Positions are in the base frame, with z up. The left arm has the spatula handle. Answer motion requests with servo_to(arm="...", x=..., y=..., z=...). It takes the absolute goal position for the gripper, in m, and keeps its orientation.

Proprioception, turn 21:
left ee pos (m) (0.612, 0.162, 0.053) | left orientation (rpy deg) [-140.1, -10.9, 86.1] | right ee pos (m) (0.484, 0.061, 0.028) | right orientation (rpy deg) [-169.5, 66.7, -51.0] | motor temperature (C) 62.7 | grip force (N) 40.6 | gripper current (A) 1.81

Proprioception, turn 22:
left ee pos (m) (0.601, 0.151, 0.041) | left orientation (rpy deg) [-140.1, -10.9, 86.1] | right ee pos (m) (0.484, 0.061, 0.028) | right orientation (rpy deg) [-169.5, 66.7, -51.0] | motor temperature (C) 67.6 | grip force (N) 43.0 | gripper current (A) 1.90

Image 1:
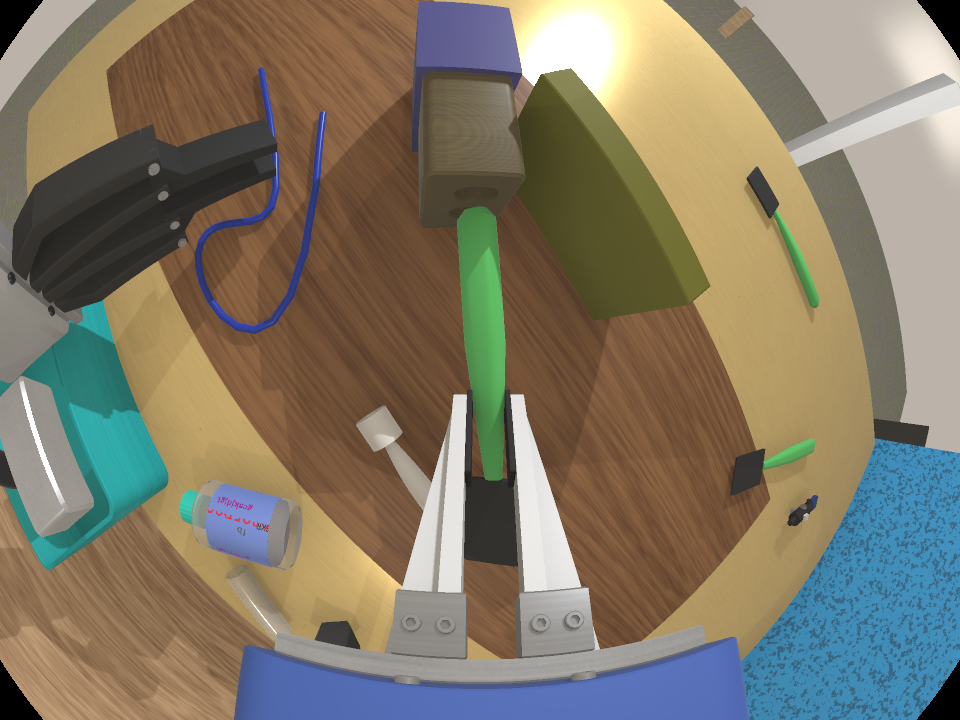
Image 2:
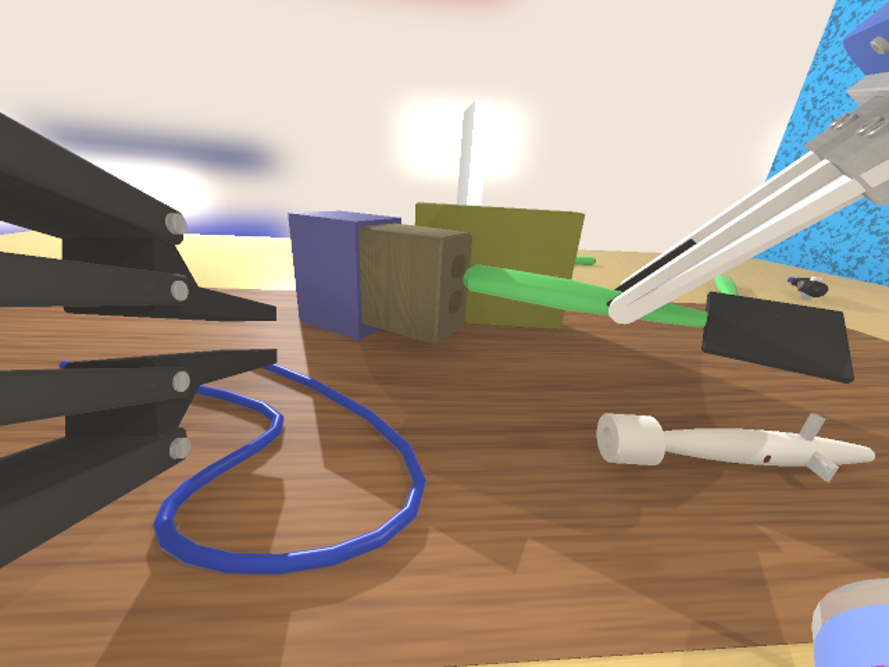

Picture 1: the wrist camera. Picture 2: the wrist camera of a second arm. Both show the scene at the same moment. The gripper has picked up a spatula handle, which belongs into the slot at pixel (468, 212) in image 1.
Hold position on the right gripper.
servo_to(arm="right", x=0.484, y=0.061, z=0.028)
